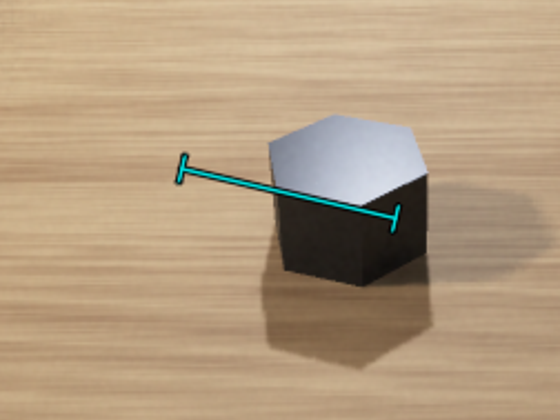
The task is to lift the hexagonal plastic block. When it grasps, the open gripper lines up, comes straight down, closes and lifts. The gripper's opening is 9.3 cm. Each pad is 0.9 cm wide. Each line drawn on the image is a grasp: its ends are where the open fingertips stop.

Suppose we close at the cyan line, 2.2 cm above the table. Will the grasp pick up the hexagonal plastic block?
No.
